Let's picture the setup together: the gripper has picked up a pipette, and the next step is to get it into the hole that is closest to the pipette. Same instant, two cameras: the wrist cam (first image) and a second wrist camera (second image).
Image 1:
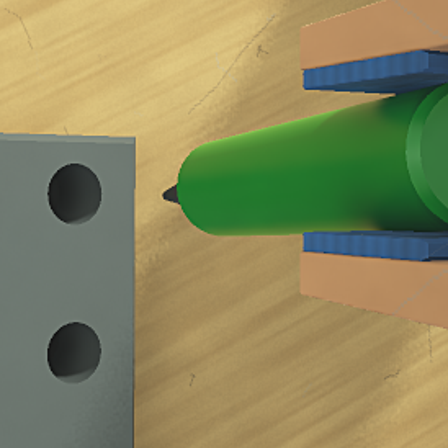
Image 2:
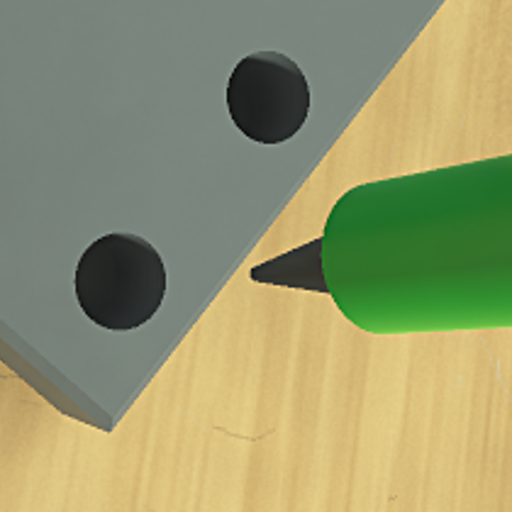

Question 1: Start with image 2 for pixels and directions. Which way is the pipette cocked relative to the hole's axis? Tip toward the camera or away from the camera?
Toward
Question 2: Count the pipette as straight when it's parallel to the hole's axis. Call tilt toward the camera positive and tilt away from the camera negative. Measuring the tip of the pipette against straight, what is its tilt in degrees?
+9°
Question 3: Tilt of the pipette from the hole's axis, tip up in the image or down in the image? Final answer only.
Down
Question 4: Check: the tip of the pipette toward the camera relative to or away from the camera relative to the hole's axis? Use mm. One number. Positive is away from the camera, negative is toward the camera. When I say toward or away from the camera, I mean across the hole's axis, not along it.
2
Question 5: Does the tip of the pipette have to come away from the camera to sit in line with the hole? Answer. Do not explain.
No
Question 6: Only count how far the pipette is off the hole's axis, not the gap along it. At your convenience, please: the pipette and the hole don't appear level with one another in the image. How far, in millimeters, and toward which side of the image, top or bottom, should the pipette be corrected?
Toward the bottom, 3 mm
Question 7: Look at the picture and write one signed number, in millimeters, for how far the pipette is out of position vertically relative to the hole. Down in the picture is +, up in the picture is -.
-3 mm
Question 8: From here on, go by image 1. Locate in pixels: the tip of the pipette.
[166, 195]
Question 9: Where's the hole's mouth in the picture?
[75, 194]
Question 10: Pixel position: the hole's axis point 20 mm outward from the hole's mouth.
[117, 194]
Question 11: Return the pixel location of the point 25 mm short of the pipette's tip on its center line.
[225, 187]
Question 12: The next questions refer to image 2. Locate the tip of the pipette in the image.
[255, 274]
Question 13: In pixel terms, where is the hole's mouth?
[121, 281]
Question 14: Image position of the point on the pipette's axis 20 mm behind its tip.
[358, 261]
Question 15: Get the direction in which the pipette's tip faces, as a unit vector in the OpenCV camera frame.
[-0.52, 0.11, 0.85]
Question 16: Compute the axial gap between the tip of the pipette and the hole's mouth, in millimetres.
44
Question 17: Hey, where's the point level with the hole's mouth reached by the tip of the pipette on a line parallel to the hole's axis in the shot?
[131, 266]
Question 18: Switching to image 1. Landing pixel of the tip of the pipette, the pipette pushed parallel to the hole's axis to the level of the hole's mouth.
[64, 194]
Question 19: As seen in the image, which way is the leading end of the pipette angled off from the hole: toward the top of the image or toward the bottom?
bottom
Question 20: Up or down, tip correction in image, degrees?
Up 4°
